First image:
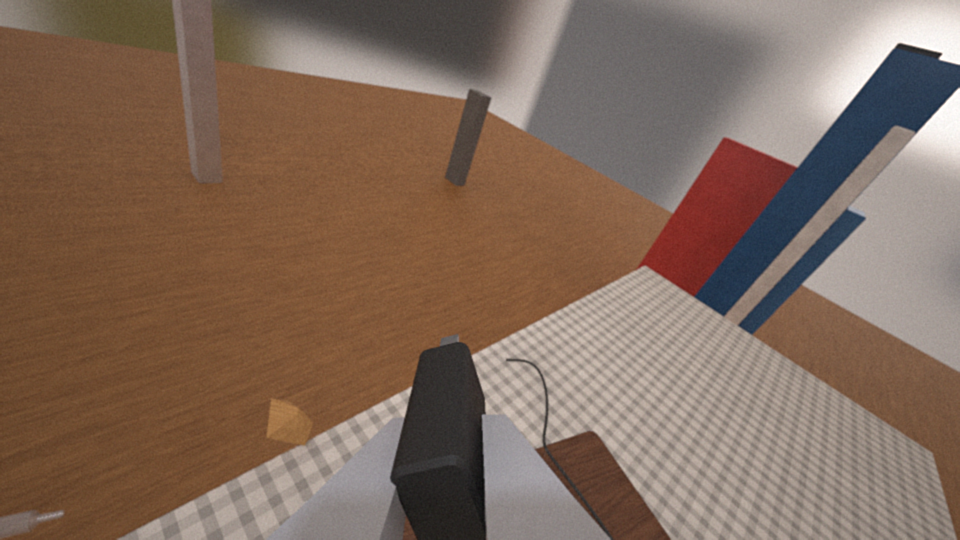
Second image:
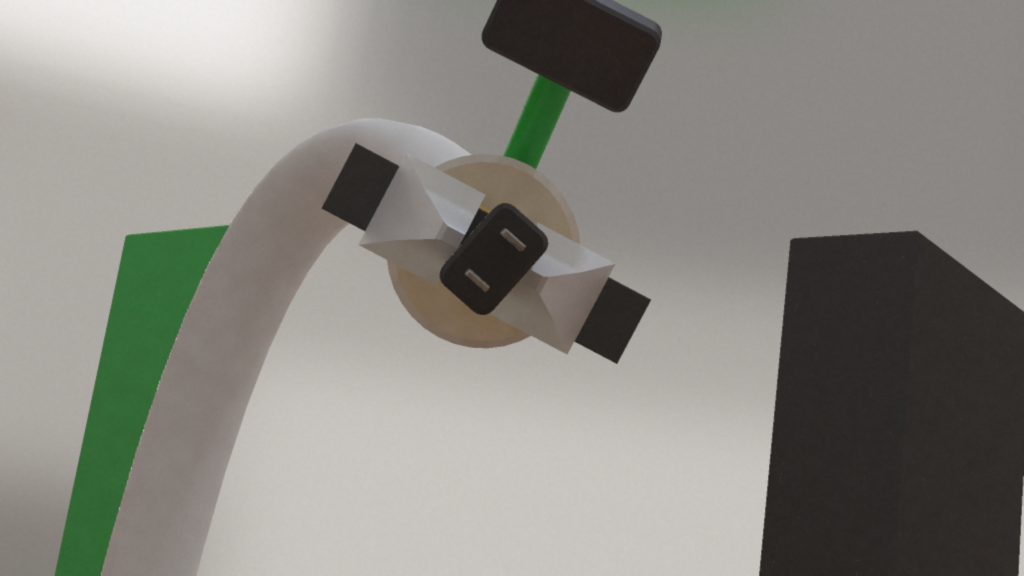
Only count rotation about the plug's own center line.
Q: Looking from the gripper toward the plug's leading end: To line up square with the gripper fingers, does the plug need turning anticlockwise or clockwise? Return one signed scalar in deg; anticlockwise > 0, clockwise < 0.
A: -14

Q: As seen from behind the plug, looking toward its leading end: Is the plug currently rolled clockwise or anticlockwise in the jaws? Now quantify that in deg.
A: Anticlockwise, 14 degrees
